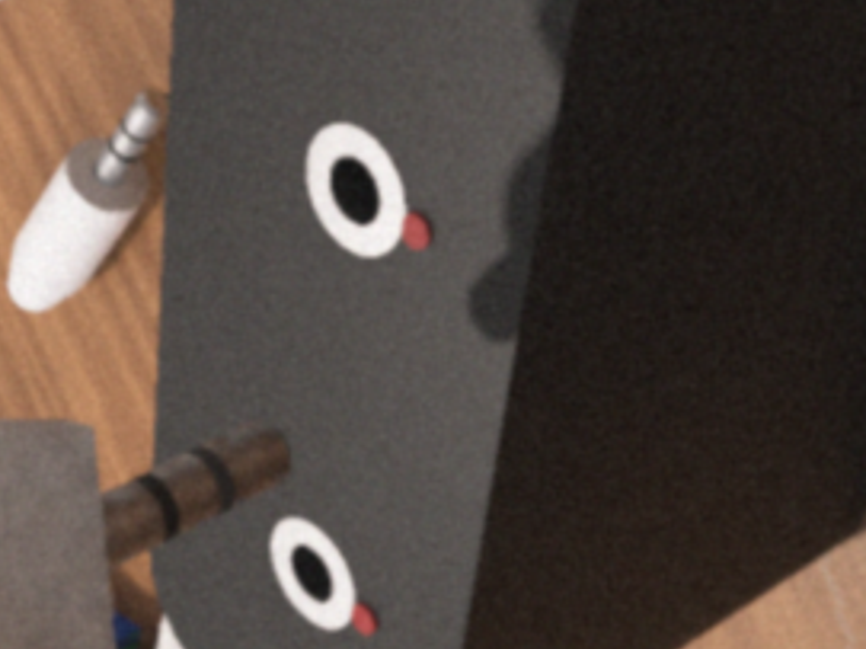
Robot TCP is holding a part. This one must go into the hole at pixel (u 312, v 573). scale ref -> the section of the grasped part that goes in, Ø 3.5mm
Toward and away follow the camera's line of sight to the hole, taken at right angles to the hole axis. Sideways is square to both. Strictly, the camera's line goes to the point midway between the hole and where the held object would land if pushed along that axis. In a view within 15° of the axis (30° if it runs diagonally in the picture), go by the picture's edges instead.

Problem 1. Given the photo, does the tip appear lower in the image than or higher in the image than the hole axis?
Higher
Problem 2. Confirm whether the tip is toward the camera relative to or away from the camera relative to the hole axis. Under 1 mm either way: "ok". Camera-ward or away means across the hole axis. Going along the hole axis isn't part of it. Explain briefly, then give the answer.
Tip at (275, 447), hole at (312, 573)
Gap along the axis ≈ 11.3 mm
Pushed straight in, it lands at (431, 370)
Its miss has a component of 199.8 px toward the camera
Scale that way ≈ 10.04 px/mm
Offset = 199.8 / 10.04 = 19.9 mm
Final answer: Toward
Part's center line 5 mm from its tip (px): (200, 484)
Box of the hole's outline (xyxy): [290, 543, 335, 603]
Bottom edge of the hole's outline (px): (328, 602)
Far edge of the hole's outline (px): (296, 580)
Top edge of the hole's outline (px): (297, 544)
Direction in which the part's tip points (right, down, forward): [0.80, -0.35, 0.49]
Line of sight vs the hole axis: 57°
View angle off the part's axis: 56°
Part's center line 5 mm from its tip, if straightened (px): (200, 484)
